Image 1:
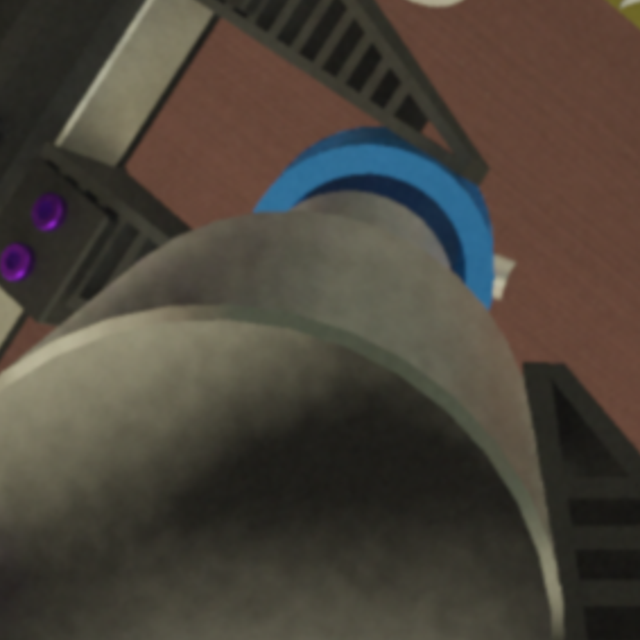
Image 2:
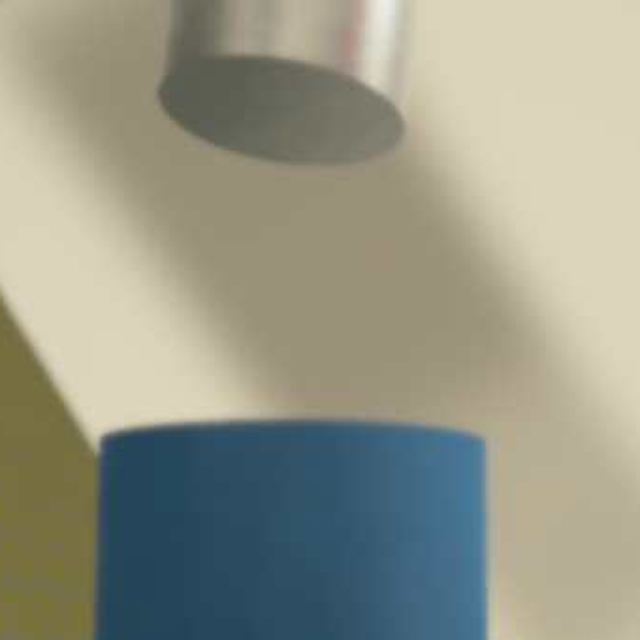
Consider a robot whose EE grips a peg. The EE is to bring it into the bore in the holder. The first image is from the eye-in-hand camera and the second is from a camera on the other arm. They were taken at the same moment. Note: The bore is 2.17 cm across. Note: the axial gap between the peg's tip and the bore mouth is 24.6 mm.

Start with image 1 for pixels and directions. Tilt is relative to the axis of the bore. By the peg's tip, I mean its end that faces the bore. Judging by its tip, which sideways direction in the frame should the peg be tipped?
Left
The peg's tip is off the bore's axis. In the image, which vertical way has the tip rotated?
Up
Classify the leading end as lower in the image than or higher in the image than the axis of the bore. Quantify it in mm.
higher, 1.5 mm
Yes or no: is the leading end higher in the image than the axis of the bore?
yes
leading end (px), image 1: [349, 294]
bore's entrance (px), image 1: [366, 273]
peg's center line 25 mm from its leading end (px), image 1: [317, 381]
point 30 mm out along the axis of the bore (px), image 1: [350, 322]
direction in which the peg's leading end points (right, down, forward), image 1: [0.01, -0.11, 0.99]
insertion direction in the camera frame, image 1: [-0.02, -0.02, 1.00]
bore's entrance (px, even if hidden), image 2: [297, 443]
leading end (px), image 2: [283, 116]
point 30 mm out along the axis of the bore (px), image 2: [300, 56]
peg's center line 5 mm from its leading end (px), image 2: [289, 54]
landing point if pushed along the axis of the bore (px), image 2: [280, 441]
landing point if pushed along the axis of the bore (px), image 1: [362, 259]
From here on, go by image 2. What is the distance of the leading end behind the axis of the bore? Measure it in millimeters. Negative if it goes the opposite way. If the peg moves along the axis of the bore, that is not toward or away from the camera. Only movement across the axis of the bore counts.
-1.0
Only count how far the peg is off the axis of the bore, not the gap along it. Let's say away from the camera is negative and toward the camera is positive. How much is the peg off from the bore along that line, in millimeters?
+1.0 mm
